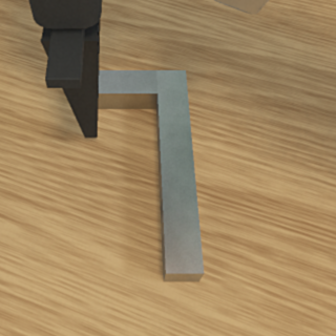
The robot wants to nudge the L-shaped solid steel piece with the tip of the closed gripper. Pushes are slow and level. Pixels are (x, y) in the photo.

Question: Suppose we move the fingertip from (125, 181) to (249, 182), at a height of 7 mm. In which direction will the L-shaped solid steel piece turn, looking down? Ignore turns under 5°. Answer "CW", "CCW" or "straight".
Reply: CCW
